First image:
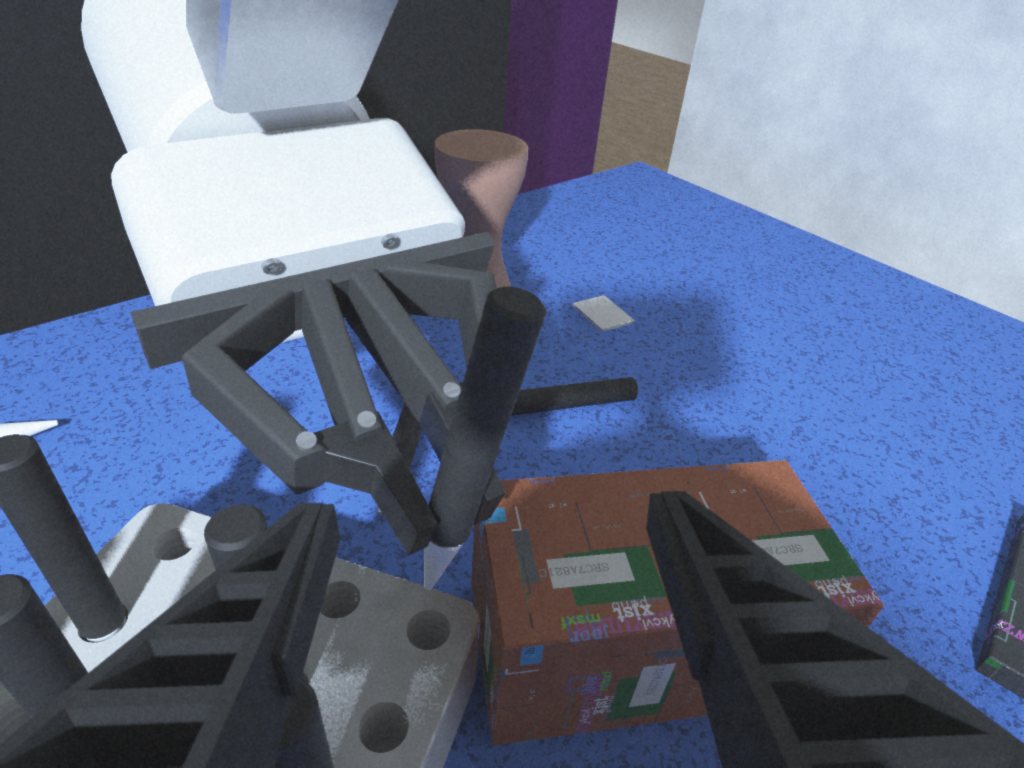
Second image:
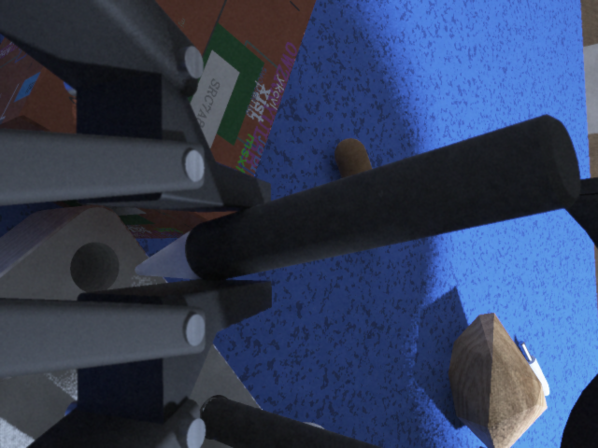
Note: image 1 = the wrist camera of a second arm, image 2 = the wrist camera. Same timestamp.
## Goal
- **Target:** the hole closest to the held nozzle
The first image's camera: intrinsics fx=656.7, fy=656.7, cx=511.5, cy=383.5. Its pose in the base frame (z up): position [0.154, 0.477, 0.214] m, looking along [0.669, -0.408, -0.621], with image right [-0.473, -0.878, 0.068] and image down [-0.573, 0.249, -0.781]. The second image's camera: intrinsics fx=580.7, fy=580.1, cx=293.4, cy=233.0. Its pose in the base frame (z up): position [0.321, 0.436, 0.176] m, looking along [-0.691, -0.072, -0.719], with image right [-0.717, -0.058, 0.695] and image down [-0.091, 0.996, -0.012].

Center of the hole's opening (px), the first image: (428, 629)
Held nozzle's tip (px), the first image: (428, 586)
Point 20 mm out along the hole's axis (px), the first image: (427, 590)
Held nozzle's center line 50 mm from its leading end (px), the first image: (468, 458)
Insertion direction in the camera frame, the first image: [-0.07, 0.78, 0.62]
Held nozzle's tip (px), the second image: (139, 270)
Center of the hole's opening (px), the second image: (95, 267)
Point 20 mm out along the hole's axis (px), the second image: (134, 270)
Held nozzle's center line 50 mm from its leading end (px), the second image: (303, 227)
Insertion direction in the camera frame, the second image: [-0.69, 0.01, 0.72]
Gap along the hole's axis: 21.8 mm
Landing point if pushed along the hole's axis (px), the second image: (96, 267)
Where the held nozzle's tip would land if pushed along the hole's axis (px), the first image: (429, 630)

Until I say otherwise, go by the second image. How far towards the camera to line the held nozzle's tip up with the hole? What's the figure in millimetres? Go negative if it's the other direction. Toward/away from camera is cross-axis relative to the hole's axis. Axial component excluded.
0.2

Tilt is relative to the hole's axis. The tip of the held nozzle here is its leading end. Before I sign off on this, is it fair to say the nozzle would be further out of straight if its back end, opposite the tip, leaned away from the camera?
Yes

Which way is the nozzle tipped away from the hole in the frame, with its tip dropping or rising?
dropping

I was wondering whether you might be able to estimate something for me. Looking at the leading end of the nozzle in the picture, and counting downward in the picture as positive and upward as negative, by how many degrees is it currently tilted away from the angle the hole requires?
+11°

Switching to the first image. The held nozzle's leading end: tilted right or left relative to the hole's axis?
Left

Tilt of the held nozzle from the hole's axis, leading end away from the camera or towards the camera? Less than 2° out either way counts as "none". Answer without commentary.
none
